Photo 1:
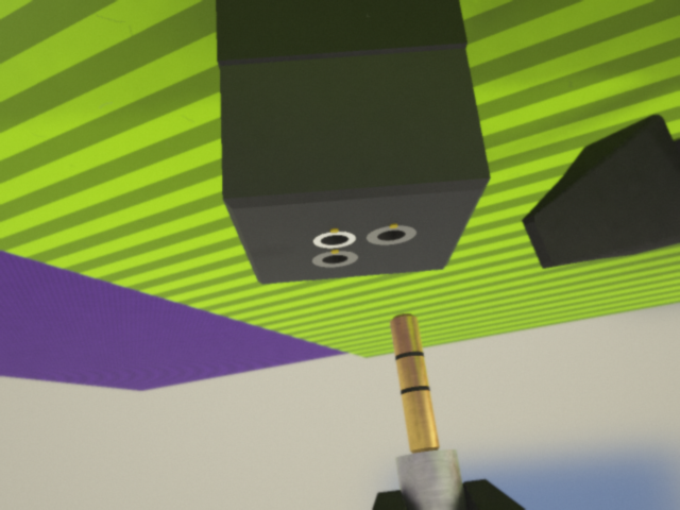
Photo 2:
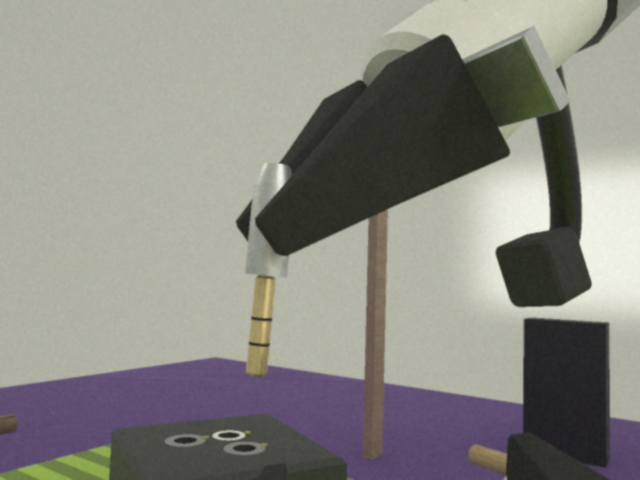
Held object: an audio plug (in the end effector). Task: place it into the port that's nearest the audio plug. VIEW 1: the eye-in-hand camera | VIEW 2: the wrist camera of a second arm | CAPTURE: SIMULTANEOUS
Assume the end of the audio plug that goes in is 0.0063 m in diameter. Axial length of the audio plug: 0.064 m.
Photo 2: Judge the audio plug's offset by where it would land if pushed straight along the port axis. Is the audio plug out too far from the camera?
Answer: Yes
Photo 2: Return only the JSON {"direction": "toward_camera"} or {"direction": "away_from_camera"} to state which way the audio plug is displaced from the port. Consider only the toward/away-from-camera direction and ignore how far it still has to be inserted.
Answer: {"direction": "away_from_camera"}
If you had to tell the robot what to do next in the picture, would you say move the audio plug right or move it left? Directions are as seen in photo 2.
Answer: I'd say move it left.
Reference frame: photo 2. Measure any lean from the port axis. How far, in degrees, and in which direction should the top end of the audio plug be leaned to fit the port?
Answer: 4° to the left
